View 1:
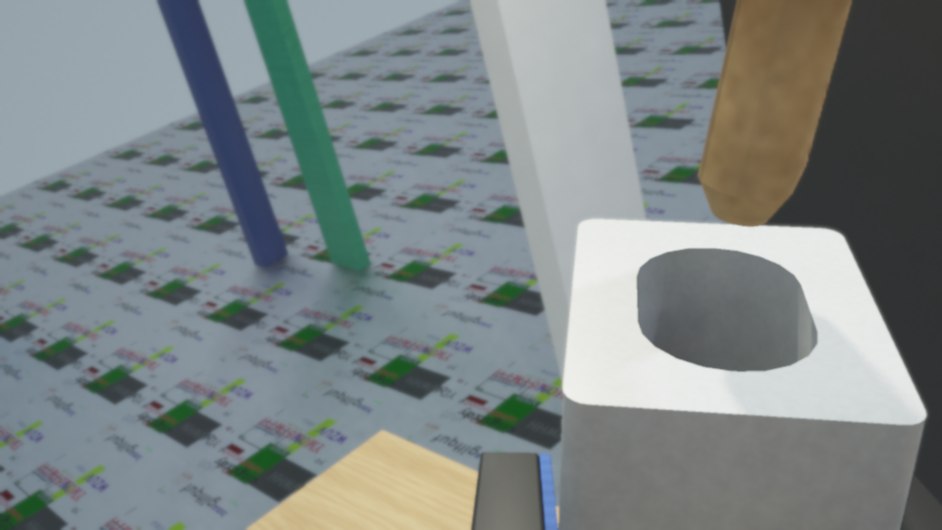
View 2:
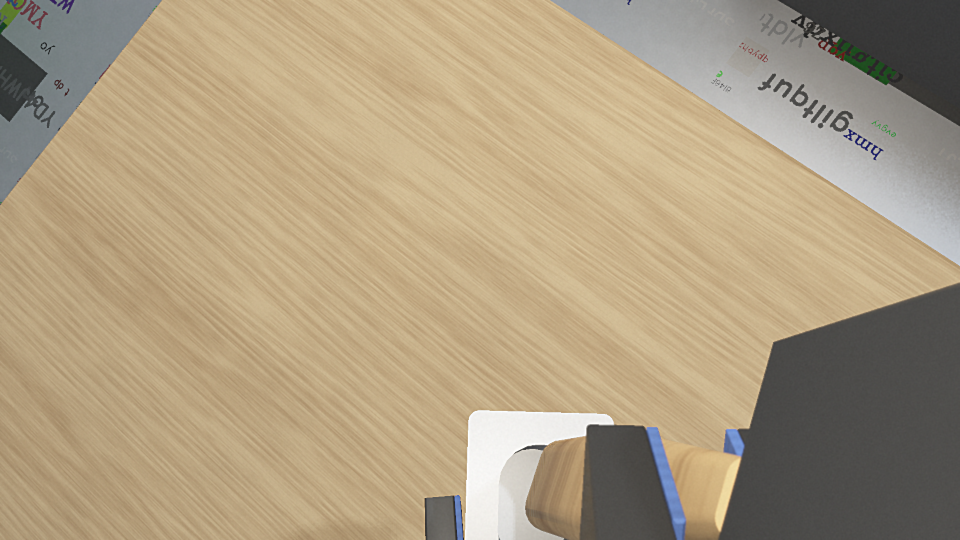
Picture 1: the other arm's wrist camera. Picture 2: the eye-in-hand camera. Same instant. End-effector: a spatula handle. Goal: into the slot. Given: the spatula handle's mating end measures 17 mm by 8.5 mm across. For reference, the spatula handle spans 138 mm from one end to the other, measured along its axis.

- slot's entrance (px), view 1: [722, 302]
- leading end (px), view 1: [744, 206]
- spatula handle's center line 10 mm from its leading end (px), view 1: [769, 107]
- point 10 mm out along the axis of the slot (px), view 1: [732, 206]
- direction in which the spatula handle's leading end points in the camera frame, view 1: [-0.10, 0.88, 0.46]
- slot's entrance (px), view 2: [539, 508]
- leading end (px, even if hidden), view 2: [551, 485]
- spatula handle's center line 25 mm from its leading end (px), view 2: [578, 487]
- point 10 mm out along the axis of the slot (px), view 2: [542, 510]
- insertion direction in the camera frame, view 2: [0.01, 0.20, 0.98]
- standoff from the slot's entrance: 8.2 mm
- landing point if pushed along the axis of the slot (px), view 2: [548, 484]
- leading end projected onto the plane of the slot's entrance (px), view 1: [735, 281]
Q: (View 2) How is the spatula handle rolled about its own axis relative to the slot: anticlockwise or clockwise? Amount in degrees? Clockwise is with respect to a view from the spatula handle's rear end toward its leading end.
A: 18° clockwise
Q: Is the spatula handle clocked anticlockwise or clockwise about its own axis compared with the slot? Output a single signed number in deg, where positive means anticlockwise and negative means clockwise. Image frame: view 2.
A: -18
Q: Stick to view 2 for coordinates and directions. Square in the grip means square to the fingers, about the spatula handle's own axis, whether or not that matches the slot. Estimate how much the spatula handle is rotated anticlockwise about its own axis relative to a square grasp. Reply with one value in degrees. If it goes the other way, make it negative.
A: -18
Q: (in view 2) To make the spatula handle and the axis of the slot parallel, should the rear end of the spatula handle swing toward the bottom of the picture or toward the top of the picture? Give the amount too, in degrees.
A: 0°
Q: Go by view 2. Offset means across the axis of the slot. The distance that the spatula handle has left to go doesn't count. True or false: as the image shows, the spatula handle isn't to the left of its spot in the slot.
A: True
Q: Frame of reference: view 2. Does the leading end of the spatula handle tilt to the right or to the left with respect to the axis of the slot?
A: left
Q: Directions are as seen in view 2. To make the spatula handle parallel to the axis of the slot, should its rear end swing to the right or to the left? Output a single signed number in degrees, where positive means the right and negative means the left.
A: -7
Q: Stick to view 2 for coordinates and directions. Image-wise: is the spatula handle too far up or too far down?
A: Too far up
